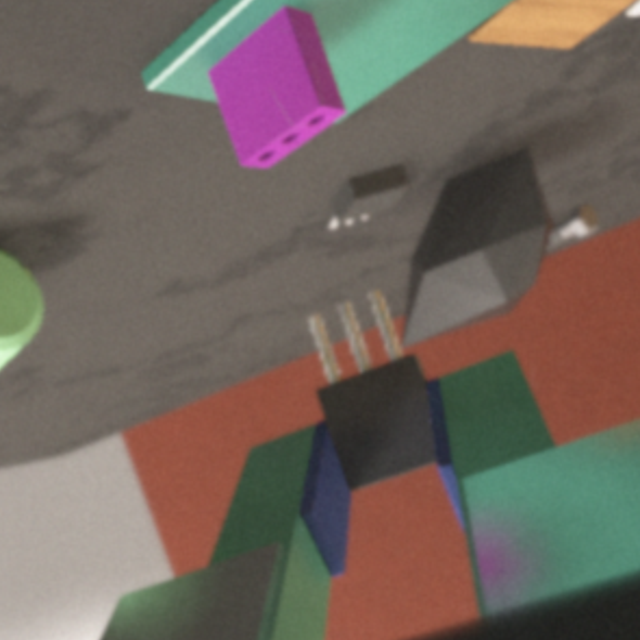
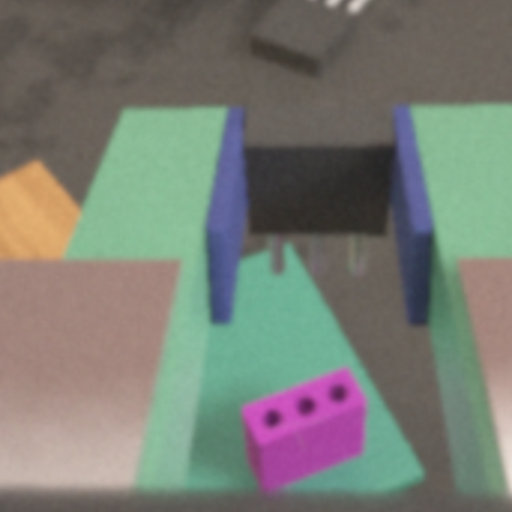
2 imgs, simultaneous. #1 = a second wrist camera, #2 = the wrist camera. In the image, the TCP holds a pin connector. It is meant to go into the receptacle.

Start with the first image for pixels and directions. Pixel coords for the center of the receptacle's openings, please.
(292, 139)
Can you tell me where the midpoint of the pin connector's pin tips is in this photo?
(344, 305)
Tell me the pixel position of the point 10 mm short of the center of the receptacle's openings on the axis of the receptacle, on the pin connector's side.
(315, 203)
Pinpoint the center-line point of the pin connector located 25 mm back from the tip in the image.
(396, 457)
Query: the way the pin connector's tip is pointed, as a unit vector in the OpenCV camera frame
[-0.32, -0.95, 0.03]
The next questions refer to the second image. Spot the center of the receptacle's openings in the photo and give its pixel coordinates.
(304, 404)
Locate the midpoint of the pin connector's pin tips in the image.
(317, 269)
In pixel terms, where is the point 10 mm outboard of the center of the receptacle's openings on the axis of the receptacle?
(303, 365)
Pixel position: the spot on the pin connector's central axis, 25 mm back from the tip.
(318, 140)
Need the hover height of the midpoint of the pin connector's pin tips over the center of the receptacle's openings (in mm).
24.6 mm
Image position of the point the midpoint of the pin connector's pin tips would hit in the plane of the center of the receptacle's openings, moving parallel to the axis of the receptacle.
(317, 374)
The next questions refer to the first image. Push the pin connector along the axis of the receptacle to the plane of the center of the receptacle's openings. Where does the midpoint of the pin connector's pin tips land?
(289, 153)
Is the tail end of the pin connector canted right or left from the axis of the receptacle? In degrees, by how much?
Left, 1°
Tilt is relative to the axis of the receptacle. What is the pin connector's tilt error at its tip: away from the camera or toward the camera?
The tip is off by 4° away from the camera.
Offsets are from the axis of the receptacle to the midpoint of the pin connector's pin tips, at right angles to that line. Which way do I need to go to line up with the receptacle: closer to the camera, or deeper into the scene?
Closer to the camera.
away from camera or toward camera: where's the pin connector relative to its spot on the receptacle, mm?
away from camera, 5.2 mm
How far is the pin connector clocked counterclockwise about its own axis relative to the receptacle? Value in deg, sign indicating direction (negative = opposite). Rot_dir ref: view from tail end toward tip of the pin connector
-25
